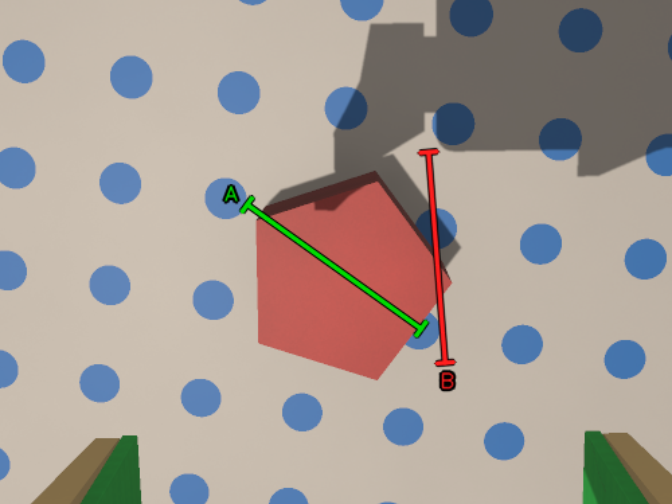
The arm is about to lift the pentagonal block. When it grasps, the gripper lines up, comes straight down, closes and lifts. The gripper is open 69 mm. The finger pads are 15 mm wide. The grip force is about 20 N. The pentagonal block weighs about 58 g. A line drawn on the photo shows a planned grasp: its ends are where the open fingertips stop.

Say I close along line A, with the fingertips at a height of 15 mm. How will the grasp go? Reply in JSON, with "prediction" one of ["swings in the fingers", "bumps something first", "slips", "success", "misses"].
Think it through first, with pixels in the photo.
Open fingertips: (247, 204) and (421, 328)
Way in: clear.
The fingers overlap it by 9 mm from their tips.
Width at the pads: 59 mm
Once gripped, the pads press on it head-on.
Weight: about 58 g
Center of mass: (344, 272), 3 mm horizontally from the middle of where it's gripped
The pads can hold that.
Answer: {"prediction": "success"}
